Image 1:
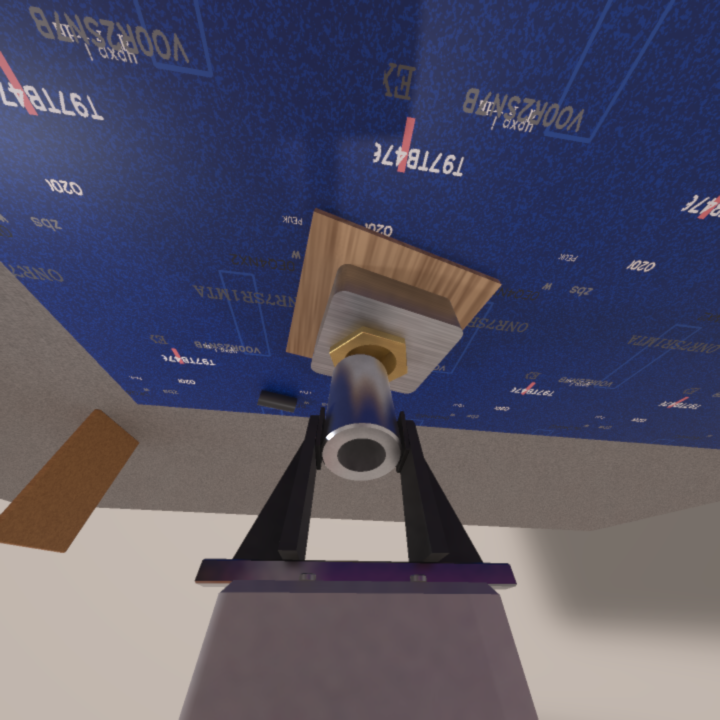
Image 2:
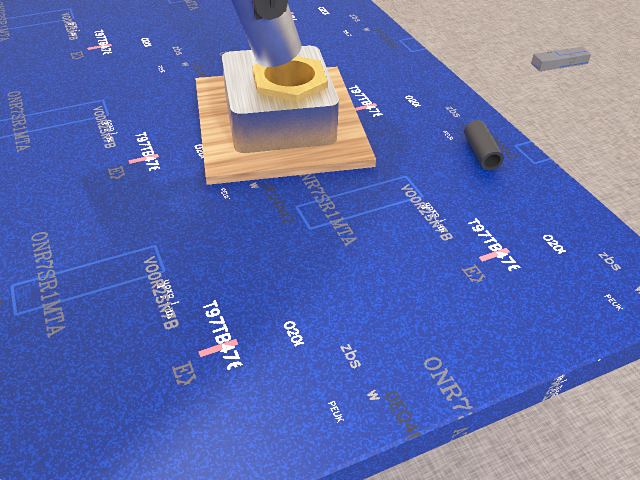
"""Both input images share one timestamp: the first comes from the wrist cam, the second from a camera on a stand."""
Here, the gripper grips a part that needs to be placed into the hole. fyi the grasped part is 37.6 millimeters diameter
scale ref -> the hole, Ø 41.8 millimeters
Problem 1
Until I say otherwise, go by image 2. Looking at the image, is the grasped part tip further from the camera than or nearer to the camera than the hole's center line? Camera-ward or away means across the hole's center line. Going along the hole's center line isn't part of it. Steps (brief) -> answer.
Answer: Image 2: tip at (278, 51), hole at (289, 72)
Image 1: tip at (359, 378), hole at (370, 363)
Let g be the gap along the axis, d the offset away from image 2's camera, and s the offset to the right in image 2
s ≈ -8.6 mm
In image 2 it looks 16.2 mm out along the axis: 0.87 g + 0.5 d = 16.2
In image 1 it looks -6.9 mm across the axis (right is positive): 0.87 d - 0.49 s = -6.9
Solving: g = 26.0 mm, d = -12.8 mm
Final answer: nearer
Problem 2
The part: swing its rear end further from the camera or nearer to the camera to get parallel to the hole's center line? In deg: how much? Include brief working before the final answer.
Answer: Tip at (278, 51)
20 mm back along its center line: (270, 29)
If it were straight, that would be at (277, 26)
The difference has a component of 1.3 px nearer to the camera
At about 0.62 px/mm, that's 1.3 / 0.62 = 2.1 mm
Its rear end leans asin(2.1 / 20) = 6° that way, so its tip points further from the camera
Final answer: further, 6°
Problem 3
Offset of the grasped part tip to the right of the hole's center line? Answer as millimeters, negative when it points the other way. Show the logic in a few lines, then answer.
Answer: Tip at (278, 51), hole at (289, 72)
Gap along the axis ≈ 26.1 mm
Pushed straight in, it lands at (279, 81)
Its miss has a component of 10.6 px to the left
Scale that way ≈ 1.23 px/mm
Offset = 10.6 / 1.23 = 8.6 mm
Final answer: -8.6
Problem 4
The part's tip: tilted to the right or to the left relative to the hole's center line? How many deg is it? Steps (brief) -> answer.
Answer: Tip at (278, 51)
20 mm back along its center line: (270, 29)
If it were straight, that would be at (277, 26)
The difference has a component of 7.5 px to the left
At about 1.33 px/mm, that's 7.5 / 1.33 = 5.6 mm
Its rear end leans asin(5.6 / 20) = 16° that way, so its tip points to the right
Final answer: right, 16°
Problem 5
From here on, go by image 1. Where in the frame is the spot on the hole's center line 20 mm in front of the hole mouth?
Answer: (370, 384)
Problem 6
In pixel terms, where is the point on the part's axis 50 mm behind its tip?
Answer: (361, 435)
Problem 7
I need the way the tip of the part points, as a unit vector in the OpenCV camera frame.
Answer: [-0.02, -0.47, 0.88]
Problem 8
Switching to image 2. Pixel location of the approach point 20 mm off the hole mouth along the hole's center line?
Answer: (289, 50)
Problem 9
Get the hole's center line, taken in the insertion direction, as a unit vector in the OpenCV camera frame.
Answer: [-0.02, 0.71, 0.71]
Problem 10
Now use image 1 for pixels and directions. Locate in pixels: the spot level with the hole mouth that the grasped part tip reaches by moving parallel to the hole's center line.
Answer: (360, 351)
